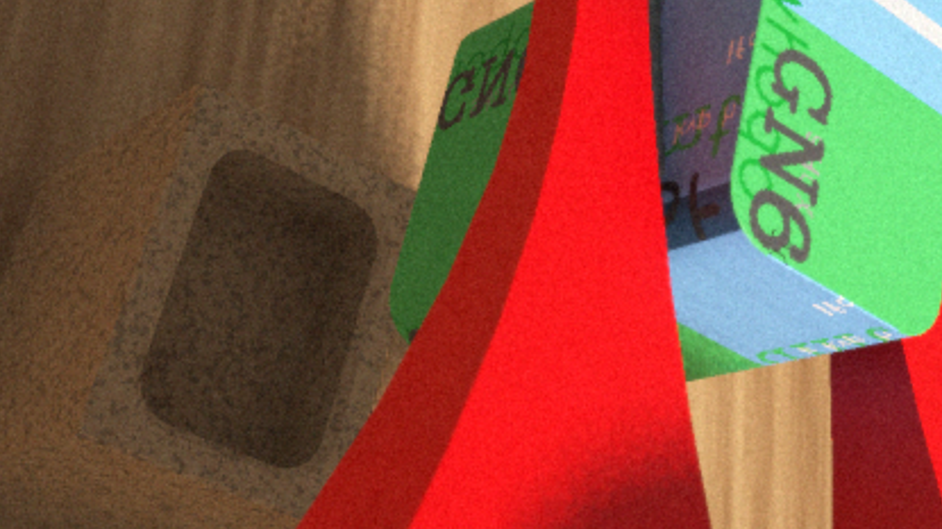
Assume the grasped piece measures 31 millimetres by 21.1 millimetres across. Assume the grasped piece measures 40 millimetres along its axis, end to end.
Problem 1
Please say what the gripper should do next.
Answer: It's lined up and straight, so guide it straight in.
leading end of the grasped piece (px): (519, 215)
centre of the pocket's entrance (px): (271, 304)
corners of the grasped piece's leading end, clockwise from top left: (466, 13), (638, 118), (573, 423), (377, 332)
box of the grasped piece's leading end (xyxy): [377, 13, 638, 423]
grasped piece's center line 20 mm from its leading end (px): (671, 161)
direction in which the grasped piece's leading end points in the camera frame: [-0.64, 0.24, 0.72]
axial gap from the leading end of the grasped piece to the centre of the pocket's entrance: 45.0 mm
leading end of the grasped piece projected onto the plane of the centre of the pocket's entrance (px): (271, 305)
